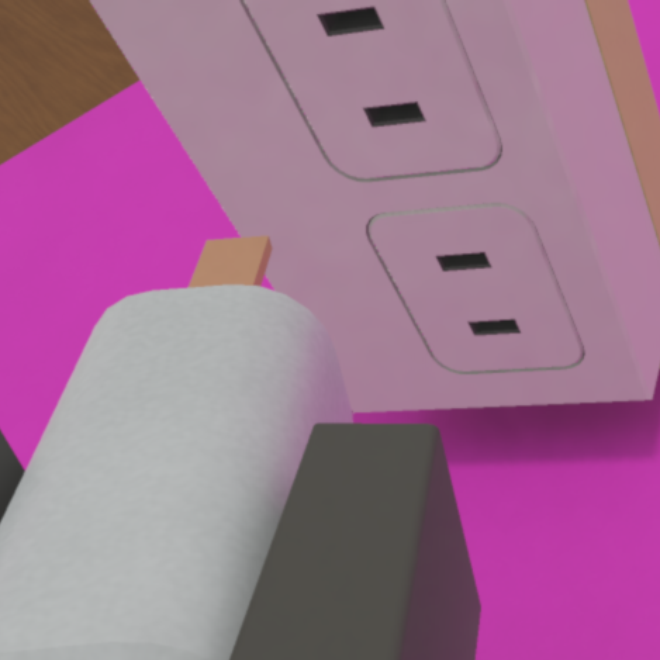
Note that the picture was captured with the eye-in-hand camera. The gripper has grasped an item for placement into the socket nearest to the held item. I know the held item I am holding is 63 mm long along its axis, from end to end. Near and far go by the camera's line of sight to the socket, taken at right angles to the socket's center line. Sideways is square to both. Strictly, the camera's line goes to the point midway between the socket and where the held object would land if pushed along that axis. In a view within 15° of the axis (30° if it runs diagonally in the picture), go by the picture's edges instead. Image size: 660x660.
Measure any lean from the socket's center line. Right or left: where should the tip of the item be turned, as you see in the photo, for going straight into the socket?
right
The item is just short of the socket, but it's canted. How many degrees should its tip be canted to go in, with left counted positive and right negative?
-5°
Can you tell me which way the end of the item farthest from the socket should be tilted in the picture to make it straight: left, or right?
Left
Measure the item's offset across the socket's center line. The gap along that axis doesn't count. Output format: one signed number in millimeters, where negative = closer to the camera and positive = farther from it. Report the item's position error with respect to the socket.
4
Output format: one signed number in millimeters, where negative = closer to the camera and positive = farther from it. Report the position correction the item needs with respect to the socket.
-4
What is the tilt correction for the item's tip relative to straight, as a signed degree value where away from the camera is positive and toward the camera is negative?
-18°
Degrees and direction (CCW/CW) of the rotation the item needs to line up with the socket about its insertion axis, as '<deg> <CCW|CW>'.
11 CCW
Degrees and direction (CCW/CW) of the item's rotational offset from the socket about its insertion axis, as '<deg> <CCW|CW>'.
11 CW
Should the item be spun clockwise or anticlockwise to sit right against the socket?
anticlockwise
